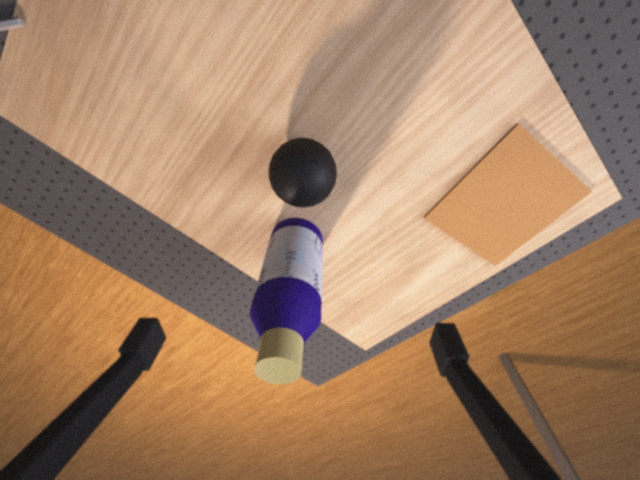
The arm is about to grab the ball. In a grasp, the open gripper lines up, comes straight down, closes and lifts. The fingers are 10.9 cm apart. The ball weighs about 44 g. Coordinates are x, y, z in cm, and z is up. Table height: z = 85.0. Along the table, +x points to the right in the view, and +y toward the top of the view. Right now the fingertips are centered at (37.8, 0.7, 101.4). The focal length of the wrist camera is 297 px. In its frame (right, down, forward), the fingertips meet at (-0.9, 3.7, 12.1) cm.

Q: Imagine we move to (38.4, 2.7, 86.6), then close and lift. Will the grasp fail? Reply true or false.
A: false

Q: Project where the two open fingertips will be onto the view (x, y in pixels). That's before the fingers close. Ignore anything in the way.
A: (248, 159) and (388, 161)

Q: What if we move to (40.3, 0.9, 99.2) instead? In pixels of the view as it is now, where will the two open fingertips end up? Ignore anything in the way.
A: (237, 288) and (472, 292)

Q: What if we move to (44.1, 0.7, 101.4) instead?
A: (317, 330) and (588, 334)

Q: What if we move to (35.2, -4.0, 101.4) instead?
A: (138, 390) and (357, 394)
